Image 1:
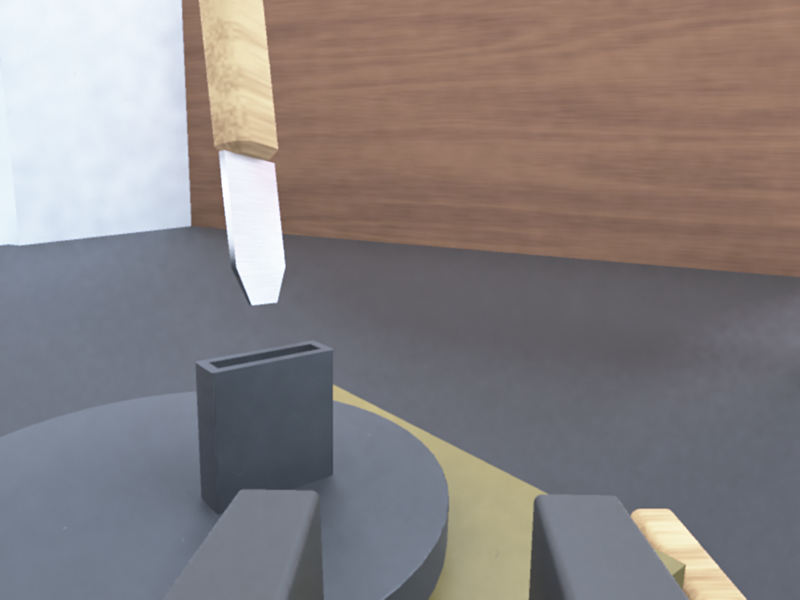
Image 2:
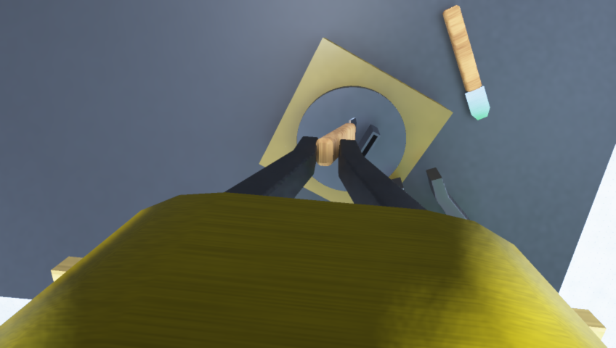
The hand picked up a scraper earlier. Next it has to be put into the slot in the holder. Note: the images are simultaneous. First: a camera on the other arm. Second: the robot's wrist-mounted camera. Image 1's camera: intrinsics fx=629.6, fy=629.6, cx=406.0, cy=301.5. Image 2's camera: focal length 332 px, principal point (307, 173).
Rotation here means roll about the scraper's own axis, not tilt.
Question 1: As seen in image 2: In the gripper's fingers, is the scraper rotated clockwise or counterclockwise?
counterclockwise
